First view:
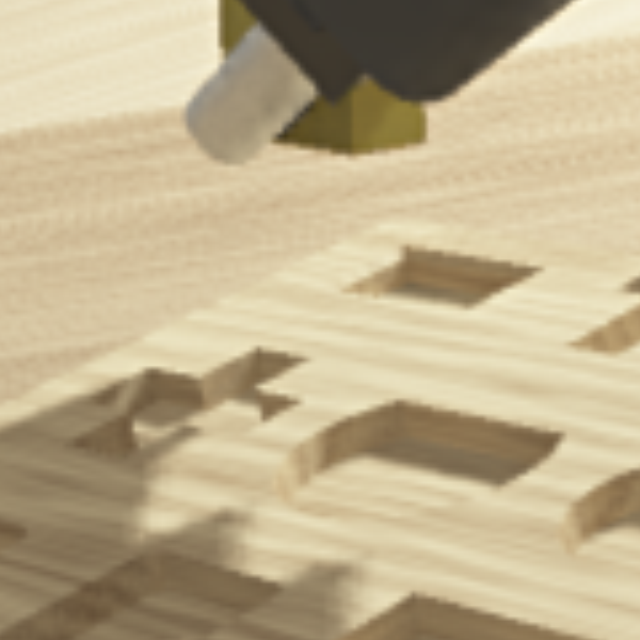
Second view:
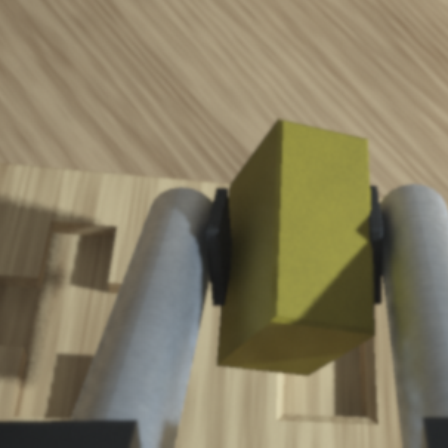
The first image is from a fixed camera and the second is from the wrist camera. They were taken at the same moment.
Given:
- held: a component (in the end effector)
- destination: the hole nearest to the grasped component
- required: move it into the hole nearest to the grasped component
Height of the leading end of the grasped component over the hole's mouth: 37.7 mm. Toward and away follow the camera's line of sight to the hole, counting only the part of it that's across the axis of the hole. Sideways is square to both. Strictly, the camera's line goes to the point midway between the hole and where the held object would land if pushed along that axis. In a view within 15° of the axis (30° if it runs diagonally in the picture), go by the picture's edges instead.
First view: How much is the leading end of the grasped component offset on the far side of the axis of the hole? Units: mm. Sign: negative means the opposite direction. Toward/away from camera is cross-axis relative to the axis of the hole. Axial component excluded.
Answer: -14.8
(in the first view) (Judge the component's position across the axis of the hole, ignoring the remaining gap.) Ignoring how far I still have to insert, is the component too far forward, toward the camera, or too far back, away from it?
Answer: It's too far forward.
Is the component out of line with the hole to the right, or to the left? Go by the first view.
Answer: left
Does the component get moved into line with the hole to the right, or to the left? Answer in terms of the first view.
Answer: right
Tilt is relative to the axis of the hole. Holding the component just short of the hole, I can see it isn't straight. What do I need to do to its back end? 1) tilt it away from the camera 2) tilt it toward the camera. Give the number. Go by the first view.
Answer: 2
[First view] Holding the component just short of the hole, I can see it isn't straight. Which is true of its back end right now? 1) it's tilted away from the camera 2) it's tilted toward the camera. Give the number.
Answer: 1
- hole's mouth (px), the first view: [431, 277]
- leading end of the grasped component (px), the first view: [324, 141]
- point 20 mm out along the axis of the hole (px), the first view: [412, 188]
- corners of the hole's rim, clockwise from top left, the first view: [330, 284], [402, 249], [533, 270], [462, 307]
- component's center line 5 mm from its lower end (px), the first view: [323, 116]
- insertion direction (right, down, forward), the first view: [0.12, 0.93, 0.35]
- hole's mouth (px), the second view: [327, 329]
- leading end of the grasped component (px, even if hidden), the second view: [265, 277]
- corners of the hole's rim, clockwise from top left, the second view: [288, 252], [363, 258], [369, 415], [284, 411]
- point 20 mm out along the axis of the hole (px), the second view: [345, 302]
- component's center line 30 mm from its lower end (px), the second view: [324, 220]
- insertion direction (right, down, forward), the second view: [-0.19, 0.57, 0.80]
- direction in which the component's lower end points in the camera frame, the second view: [-0.39, 0.52, 0.76]
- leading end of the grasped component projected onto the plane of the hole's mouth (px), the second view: [243, 333]
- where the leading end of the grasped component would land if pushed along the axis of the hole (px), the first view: [364, 317]
